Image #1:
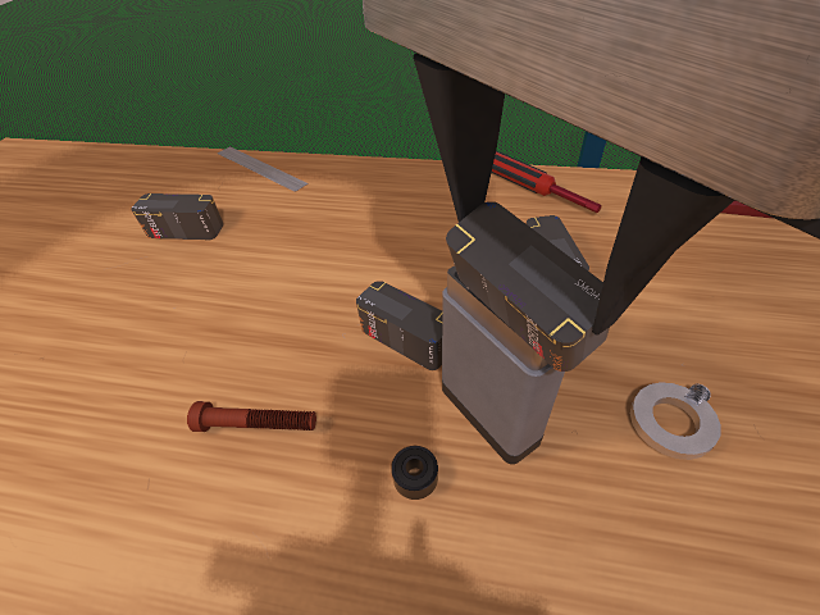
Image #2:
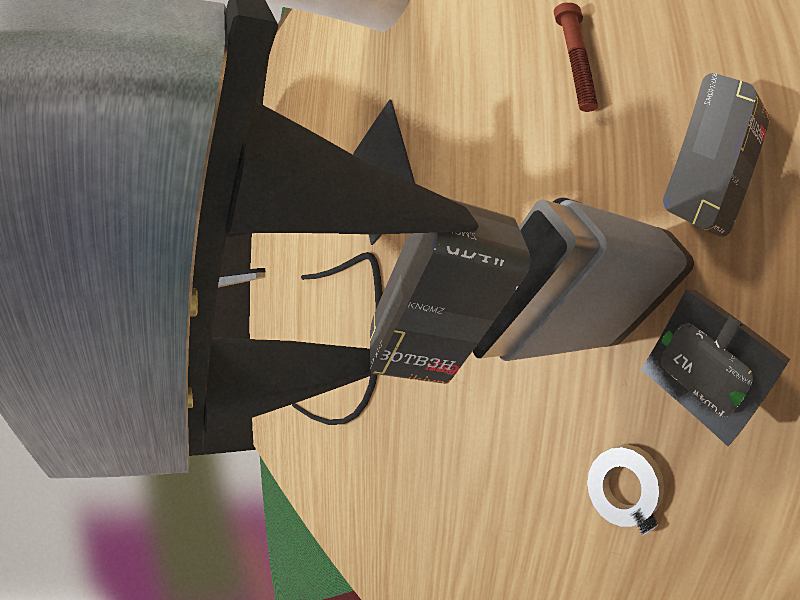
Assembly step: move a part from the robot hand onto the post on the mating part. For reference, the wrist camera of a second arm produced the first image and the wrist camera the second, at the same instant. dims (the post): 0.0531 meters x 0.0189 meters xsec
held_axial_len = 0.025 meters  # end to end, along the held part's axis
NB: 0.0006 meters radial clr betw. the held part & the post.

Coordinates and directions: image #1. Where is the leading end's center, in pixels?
(527, 301)

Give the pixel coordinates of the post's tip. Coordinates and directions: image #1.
(506, 297)

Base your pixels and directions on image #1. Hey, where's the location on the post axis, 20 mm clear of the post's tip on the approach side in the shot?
(512, 258)

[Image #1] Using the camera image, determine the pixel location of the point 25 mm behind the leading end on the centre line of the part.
(523, 265)

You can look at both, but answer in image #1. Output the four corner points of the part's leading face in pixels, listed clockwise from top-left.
(453, 274), (497, 238), (614, 333), (563, 378)

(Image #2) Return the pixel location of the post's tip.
(508, 284)

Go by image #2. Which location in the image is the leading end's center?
(477, 307)

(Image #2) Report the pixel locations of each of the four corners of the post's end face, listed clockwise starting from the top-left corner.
(540, 195), (579, 240), (477, 362), (454, 317)

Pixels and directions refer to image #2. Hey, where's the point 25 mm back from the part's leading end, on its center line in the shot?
(398, 291)

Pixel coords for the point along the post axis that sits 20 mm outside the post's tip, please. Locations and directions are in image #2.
(457, 282)

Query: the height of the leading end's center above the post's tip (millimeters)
6.1 mm

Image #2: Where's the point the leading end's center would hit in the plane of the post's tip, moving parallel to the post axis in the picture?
(491, 306)

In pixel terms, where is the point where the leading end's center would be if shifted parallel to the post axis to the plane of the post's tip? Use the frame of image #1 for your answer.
(525, 312)

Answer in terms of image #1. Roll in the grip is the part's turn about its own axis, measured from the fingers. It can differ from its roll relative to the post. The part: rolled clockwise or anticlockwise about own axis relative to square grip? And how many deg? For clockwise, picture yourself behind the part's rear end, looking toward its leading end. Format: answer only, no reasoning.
clockwise, 0.8°

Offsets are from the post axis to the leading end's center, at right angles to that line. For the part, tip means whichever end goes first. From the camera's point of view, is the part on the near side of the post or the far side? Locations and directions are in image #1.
The near side.

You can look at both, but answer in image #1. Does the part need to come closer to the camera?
No.

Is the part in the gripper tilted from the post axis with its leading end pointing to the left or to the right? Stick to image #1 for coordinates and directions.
right

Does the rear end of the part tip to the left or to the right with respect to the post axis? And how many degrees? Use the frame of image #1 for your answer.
left, 8.1°

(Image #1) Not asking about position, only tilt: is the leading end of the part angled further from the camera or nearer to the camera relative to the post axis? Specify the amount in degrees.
further, 17.6°

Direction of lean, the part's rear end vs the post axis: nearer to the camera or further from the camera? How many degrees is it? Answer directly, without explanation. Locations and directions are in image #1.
nearer, 17.6°

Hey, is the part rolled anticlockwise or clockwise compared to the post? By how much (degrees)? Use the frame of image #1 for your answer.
0.0°

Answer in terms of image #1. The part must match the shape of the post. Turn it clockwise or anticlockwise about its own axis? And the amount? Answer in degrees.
0.0°

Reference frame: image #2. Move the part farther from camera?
No

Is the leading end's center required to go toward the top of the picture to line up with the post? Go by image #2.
yes

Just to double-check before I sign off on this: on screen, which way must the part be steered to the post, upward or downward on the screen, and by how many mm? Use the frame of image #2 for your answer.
Upward, 6.8 mm
